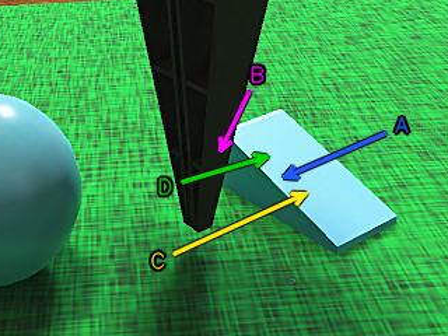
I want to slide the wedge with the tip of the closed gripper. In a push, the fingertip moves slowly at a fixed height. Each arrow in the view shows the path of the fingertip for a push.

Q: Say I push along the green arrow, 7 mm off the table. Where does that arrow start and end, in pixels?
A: From [182, 181] to [266, 156]

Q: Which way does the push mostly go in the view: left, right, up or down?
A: right

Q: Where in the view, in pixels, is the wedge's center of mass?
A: [290, 176]

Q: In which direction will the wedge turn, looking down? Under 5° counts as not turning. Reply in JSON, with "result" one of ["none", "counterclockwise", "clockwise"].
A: {"result": "clockwise"}
